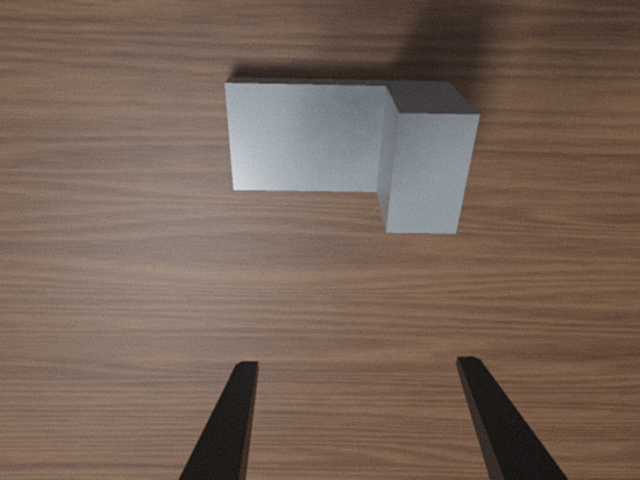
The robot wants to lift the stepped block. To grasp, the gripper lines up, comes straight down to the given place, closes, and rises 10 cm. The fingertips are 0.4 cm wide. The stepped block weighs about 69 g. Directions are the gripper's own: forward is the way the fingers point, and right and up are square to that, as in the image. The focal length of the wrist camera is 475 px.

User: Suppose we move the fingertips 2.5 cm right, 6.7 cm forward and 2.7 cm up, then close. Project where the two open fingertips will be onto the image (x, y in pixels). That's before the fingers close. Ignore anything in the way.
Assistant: (329, 194) and (484, 190)

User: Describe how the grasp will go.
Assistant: It's held firmly, and lifts cleanly.

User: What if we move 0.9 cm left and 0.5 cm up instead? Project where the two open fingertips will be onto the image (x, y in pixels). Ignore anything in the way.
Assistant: (229, 353) and (431, 348)

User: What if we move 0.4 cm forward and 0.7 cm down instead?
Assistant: (261, 370) and (450, 366)

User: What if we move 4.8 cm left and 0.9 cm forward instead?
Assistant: (121, 346) and (308, 342)
